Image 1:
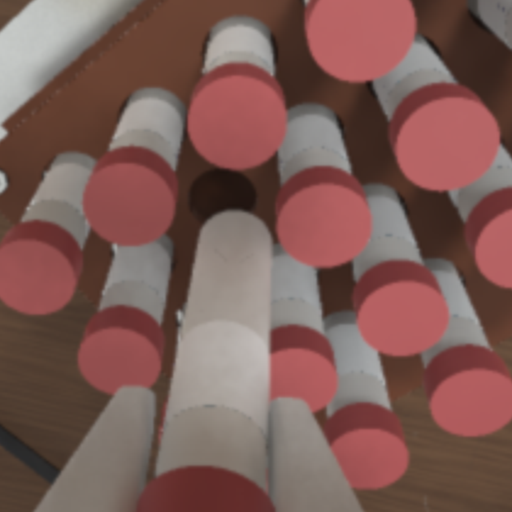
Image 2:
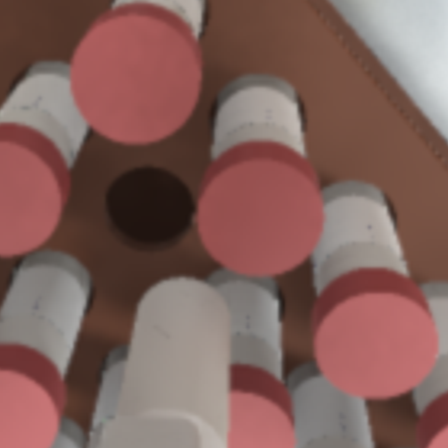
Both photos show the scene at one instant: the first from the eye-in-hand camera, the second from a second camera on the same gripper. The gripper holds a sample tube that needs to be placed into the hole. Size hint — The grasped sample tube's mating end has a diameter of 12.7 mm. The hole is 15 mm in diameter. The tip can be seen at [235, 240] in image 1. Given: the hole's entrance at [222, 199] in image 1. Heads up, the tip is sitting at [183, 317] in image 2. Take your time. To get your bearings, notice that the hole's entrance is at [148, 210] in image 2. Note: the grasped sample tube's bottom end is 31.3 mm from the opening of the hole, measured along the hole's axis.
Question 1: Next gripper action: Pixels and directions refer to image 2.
Shift the sample tube 8 mm to the left and 2 mm nearer to the camera. Then slide it straight in.
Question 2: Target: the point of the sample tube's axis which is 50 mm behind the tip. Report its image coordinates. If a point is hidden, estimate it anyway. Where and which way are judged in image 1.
[215, 435]
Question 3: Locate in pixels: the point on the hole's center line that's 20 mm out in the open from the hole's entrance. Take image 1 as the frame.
[219, 244]
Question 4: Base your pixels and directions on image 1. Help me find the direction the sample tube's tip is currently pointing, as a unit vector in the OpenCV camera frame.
[0.12, -0.45, 0.88]
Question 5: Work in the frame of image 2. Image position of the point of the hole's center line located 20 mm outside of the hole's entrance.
[137, 262]
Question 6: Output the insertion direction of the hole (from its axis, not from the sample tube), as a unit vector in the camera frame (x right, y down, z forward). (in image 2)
[0.13, -0.42, 0.90]
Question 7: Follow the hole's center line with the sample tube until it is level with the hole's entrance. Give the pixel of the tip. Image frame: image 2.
[193, 227]
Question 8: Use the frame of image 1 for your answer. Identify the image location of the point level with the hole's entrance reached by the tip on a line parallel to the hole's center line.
[237, 169]
